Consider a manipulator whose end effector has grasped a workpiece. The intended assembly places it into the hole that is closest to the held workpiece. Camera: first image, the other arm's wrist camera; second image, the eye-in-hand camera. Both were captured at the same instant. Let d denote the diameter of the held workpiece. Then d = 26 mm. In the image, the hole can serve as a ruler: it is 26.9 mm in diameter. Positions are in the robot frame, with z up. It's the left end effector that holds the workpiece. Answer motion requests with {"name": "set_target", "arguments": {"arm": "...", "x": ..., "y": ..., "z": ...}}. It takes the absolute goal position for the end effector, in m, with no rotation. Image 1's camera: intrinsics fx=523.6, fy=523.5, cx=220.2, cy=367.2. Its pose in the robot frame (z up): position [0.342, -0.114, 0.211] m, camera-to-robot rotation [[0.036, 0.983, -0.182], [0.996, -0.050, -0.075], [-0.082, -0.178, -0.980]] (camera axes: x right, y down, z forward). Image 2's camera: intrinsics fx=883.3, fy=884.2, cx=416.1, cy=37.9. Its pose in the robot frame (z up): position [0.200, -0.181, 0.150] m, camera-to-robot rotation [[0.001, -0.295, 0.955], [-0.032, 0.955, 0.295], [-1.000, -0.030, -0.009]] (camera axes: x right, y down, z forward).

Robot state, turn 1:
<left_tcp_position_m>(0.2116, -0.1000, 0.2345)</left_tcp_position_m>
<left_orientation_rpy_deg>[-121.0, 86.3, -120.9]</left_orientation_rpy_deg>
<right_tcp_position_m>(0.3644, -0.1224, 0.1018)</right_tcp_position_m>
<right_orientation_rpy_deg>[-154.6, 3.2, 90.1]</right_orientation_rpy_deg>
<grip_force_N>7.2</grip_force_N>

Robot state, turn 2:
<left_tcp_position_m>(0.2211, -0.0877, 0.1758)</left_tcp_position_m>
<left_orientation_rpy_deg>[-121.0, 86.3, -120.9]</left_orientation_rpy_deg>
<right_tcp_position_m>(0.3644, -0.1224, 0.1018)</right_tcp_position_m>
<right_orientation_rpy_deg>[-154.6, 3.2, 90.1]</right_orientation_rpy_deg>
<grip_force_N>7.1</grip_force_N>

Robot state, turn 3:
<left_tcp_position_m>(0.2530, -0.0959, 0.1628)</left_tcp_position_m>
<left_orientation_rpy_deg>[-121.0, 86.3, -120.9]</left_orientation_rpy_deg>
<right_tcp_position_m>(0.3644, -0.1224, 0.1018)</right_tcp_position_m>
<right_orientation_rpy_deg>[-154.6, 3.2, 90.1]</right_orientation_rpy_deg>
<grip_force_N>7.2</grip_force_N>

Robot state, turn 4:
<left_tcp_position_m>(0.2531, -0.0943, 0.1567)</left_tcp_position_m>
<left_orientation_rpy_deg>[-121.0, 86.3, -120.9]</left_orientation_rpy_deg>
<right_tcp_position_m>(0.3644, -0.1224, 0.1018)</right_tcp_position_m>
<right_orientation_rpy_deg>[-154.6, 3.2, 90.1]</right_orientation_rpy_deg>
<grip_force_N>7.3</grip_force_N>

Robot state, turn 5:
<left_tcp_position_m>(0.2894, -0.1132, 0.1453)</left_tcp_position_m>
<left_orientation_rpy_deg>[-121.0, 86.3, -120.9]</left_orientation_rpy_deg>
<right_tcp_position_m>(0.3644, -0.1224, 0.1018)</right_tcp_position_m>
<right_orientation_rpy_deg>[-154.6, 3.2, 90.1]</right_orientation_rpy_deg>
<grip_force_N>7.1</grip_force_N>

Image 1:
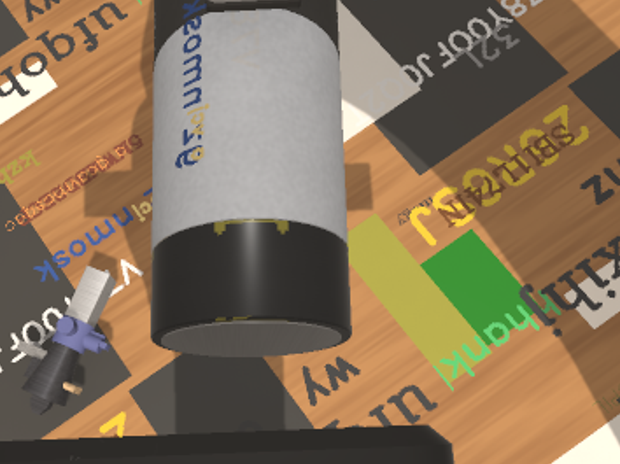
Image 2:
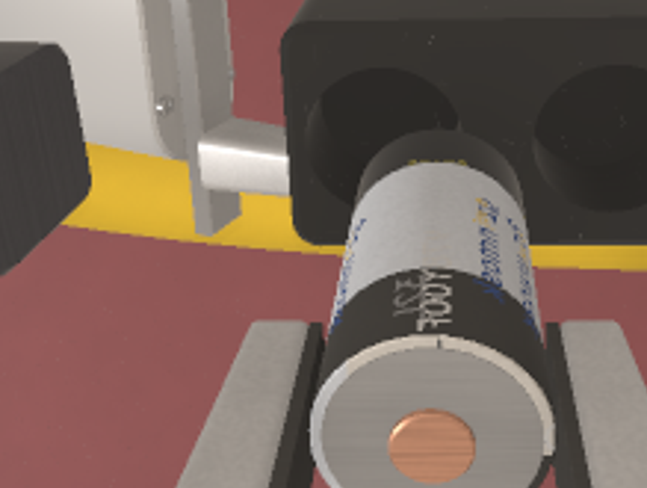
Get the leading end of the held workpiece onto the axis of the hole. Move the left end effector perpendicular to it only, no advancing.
{"name": "set_target", "arguments": {"arm": "left", "x": 0.2897, "y": -0.1178, "z": 0.1550}}
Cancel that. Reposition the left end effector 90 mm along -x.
{"name": "set_target", "arguments": {"arm": "left", "x": 0.1994, "y": -0.1132, "z": 0.1453}}
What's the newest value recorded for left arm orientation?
[-121.0, 86.3, -120.9]
